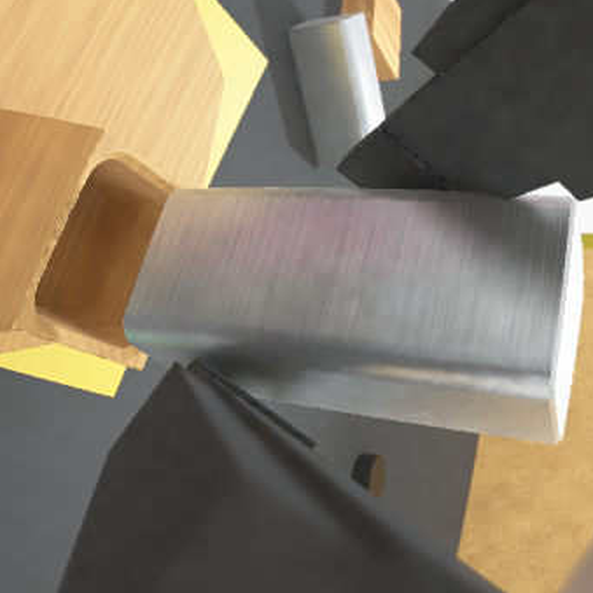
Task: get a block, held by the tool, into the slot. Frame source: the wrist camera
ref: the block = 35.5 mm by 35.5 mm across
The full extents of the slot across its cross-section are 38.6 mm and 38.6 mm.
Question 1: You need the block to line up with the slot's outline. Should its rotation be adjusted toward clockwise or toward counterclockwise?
It should be adjusted toward counterclockwise.

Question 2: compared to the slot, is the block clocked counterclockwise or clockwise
clockwise
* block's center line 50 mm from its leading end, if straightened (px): x=390, y=373

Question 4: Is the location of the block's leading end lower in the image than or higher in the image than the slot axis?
lower

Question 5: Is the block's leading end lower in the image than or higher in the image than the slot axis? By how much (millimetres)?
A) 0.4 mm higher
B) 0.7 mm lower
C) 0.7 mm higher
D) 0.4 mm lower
B
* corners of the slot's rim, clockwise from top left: x=107, y=149, x=202, y=216, x=139, y=356, x=30, y=318

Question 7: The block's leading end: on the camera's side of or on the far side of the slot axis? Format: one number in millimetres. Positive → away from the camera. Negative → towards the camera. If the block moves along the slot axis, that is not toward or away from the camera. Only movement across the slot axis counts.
4.7

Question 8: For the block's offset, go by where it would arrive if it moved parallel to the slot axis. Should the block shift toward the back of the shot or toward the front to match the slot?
Toward the front
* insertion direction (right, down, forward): [-0.80, -0.33, 0.51]
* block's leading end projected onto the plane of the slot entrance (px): x=135, y=269

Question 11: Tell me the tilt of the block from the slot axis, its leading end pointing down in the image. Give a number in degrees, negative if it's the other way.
14
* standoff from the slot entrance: 16.8 mm
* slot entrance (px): x=124, y=261
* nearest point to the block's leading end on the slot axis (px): x=177, y=283

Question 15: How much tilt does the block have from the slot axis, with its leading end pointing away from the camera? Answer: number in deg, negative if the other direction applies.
0
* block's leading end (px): x=188, y=291
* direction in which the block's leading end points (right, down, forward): [-0.87, -0.10, 0.49]
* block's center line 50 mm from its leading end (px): x=408, y=311
